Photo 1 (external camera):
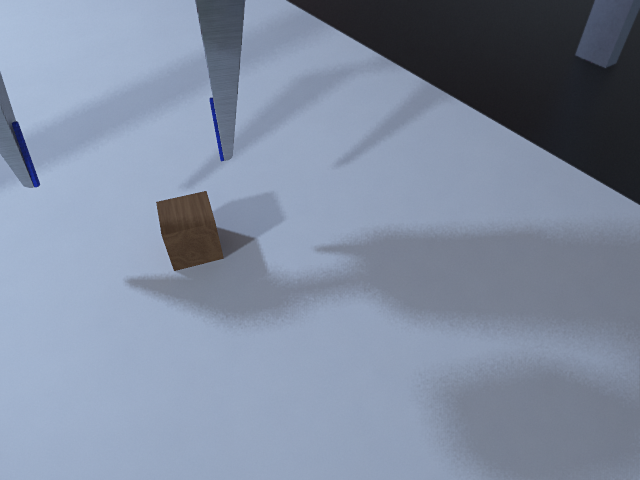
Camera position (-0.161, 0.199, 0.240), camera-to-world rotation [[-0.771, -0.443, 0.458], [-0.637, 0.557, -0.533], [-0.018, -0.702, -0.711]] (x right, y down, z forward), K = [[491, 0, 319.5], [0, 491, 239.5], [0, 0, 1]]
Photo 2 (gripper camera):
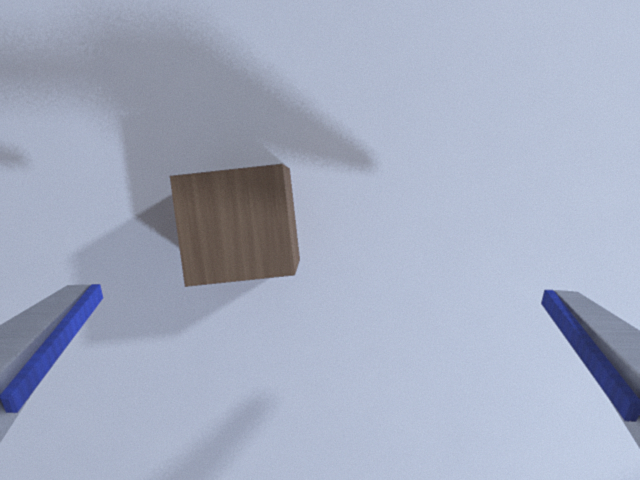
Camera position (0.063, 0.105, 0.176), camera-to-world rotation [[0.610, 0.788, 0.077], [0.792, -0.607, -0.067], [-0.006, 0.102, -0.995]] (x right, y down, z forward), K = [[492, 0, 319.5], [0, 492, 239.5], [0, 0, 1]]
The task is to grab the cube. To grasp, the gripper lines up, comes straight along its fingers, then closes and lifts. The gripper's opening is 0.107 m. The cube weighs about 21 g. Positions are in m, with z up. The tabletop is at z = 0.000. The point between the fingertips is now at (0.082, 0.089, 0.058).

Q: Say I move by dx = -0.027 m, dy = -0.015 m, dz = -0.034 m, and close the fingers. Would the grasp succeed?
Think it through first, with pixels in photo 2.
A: Open fingertips: (59, 229) and (402, 234)
Their height above the table: 0.023 m
Way in: clear.
The fingers overlap it by 0.011 m from their tips.
Width at the pads: 0.033 m
Once gripped, the pads press on it about 5° from head-on.
Weight: about 21 g
Center of mass: (242, 222)
The pads can hold that.
Answer: Yes.

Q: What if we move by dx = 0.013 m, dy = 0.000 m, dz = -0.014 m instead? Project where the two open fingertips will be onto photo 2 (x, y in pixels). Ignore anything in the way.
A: (156, 318) and (547, 323)

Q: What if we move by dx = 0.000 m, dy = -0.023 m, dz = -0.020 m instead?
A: (72, 324) and (444, 329)
